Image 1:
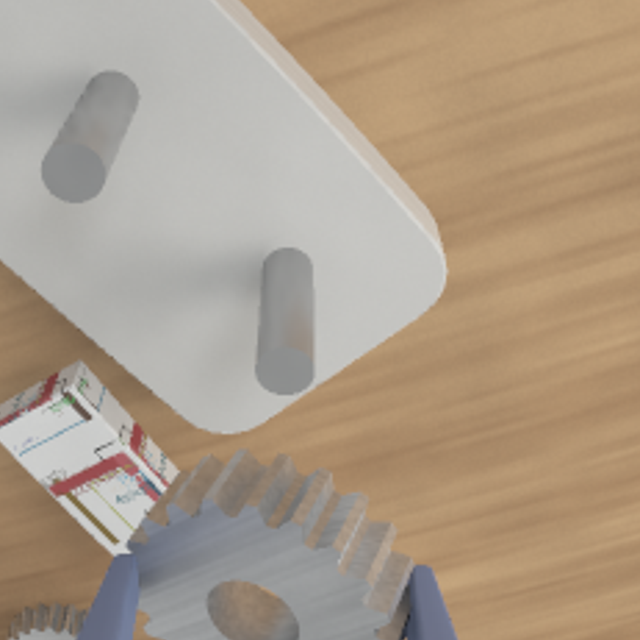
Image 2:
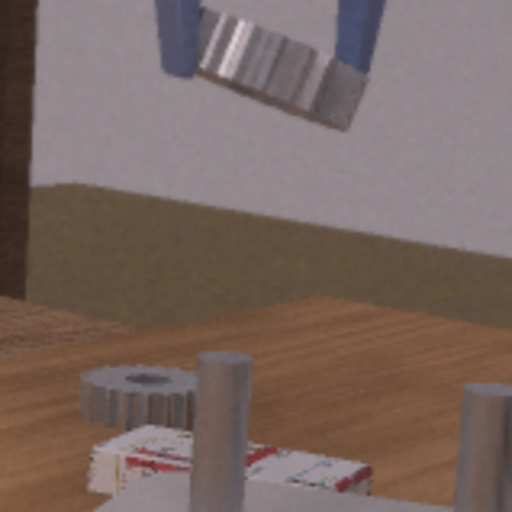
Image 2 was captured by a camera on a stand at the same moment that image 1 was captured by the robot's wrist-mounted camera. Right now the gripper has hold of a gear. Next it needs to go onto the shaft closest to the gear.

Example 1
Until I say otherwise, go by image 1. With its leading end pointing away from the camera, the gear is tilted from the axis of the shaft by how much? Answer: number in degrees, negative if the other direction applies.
4

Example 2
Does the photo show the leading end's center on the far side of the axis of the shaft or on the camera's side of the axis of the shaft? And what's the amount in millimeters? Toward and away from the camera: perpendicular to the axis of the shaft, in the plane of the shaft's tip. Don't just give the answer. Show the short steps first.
Image 1: leading end at [283, 565], shaft at [285, 371]
Image 2: leading end at [254, 94], shaft at [225, 357]
Let g be the gap along the axis, d the offset away from image 1's camera, and s the offset to the right in image 1
s ≈ 0.5 mm
In image 1 it looks 23.1 mm out along the axis: 0.59 g + 0.81 d = 23.1
In image 2 it looks 44.1 mm out along the axis: 0.98 g + 0.18 d - 0.11 s = 44.1
Solving: g = 46.0 mm, d = -5.0 mm
Answer: camera's side, 5.0 mm

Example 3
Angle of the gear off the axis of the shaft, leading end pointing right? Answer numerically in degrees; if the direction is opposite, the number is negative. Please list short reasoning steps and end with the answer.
Leading end at [283, 565]
10 mm back along its center line: [250, 622]
If it were straight, that would be at [281, 630]
The difference has a component of 30.9 px left
At about 8.89 px/mm, that's 30.9 / 8.89 = 3.5 mm
Its tail end leans asin(3.5 / 10) = 20° that way, so its leading end points right
Answer: 20
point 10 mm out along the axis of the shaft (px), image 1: [283, 410]
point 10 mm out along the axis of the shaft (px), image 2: [228, 300]
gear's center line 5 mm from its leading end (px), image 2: [266, 66]
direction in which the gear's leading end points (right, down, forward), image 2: [-0.38, 0.92, 0.07]
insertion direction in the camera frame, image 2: [-0.04, 0.98, 0.19]
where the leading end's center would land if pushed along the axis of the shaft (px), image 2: [237, 363]
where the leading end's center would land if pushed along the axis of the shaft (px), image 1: [288, 346]
